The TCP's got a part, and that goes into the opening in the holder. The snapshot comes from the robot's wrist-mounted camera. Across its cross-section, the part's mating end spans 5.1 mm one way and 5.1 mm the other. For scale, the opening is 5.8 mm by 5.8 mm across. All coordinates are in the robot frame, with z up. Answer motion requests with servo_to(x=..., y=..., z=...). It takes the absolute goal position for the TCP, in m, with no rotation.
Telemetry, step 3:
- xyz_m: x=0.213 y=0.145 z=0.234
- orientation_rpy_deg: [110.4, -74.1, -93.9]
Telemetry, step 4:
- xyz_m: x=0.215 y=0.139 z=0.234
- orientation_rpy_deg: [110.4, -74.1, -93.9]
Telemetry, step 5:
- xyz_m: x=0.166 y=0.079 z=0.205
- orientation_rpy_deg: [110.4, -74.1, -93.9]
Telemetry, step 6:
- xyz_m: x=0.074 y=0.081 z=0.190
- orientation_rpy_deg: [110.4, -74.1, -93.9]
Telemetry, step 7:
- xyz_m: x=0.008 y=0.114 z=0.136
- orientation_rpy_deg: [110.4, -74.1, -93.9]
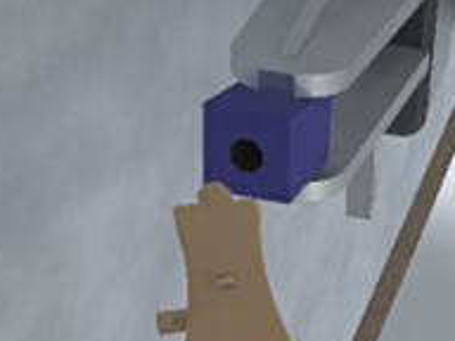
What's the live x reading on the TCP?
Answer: 0.008 m
